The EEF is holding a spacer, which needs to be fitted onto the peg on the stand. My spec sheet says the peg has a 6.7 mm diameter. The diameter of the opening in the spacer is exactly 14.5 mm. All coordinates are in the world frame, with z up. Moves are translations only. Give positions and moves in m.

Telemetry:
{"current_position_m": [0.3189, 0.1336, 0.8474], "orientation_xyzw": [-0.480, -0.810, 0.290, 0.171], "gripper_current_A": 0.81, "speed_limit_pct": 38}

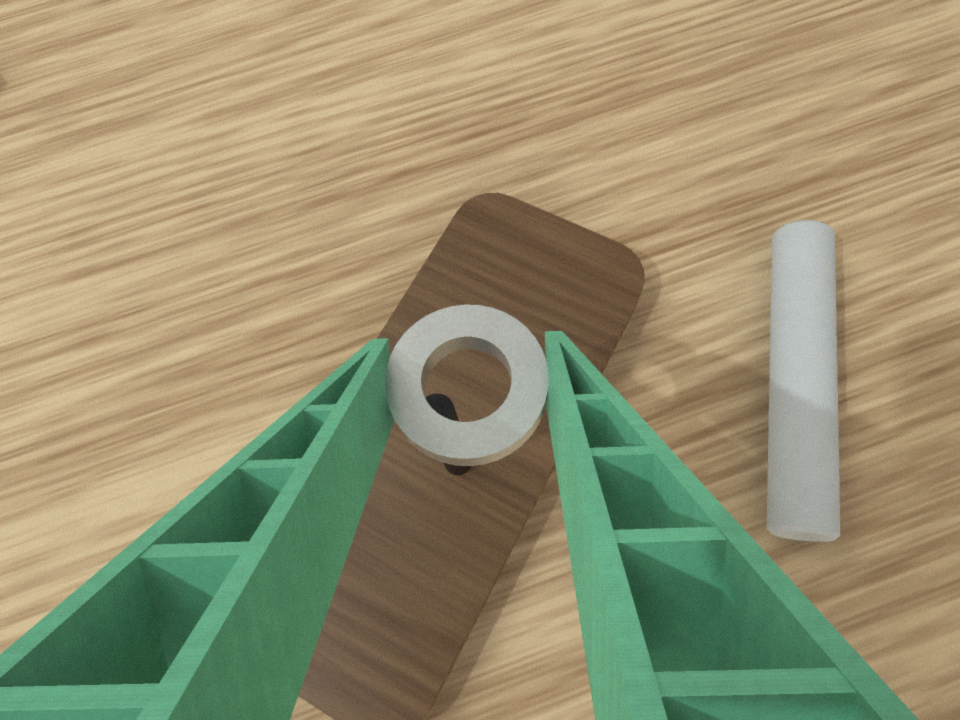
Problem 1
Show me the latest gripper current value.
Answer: 0.81 A
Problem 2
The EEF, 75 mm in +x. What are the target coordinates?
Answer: [0.3939, 0.1336, 0.8474]
